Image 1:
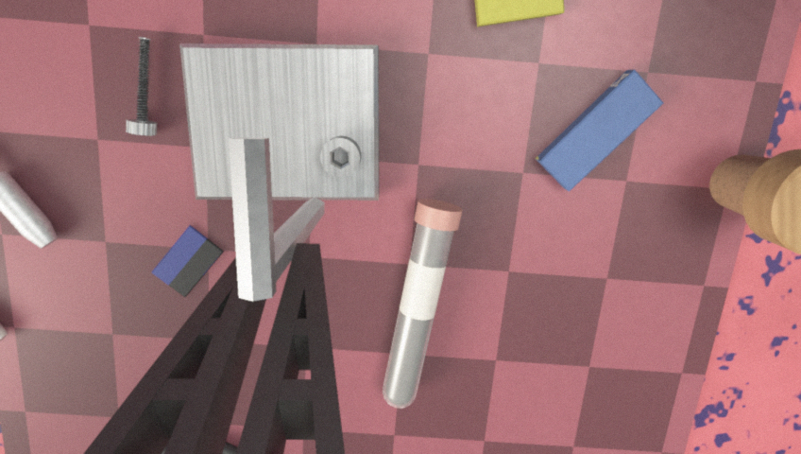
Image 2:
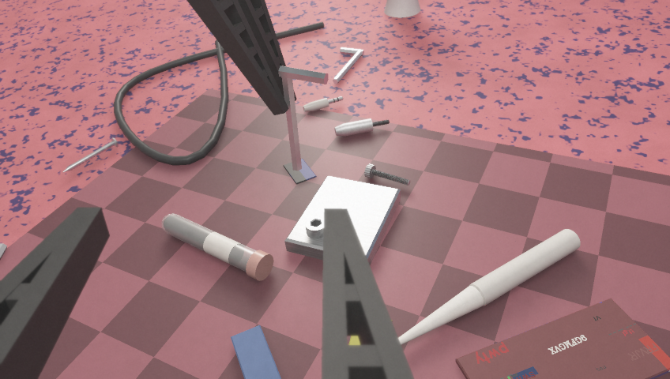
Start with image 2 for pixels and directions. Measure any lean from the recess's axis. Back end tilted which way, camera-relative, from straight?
Toward the camera.
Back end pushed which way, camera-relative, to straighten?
Away from the camera.
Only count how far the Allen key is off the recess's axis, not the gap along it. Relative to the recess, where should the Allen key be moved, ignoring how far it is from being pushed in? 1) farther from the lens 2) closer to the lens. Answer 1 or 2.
2
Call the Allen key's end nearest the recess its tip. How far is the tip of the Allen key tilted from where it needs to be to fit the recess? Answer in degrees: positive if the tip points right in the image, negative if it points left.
-3°
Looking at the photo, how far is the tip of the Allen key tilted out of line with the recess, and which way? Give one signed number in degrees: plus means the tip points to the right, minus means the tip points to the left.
-3°
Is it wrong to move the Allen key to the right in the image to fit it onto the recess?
No
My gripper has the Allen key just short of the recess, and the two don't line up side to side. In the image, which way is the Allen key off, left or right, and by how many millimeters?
Left, 5.4 mm
